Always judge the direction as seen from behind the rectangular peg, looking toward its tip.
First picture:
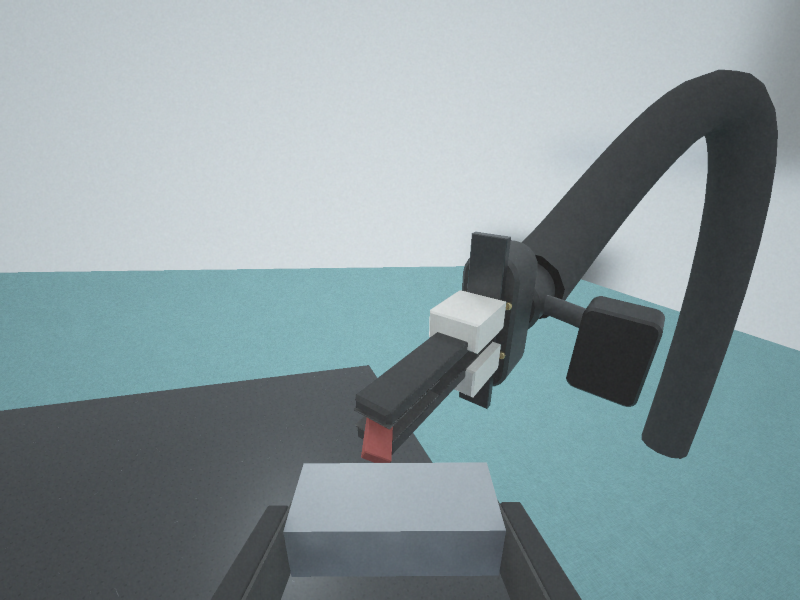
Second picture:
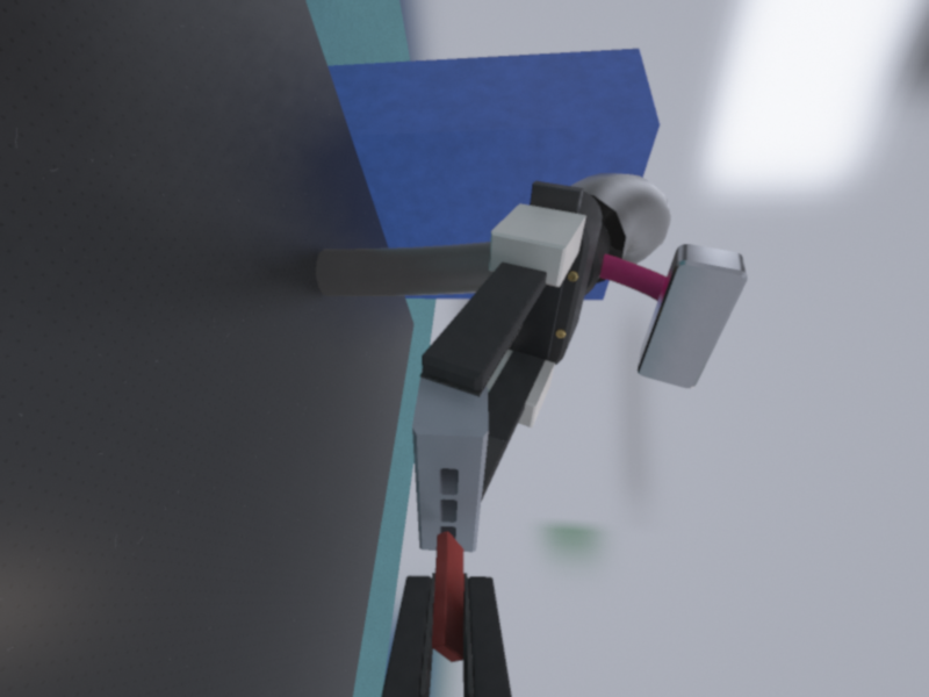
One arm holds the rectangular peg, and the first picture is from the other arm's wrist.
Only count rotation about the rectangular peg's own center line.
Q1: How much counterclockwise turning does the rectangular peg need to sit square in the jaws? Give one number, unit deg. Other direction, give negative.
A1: -27
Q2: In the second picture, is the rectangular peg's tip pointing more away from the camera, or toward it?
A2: away
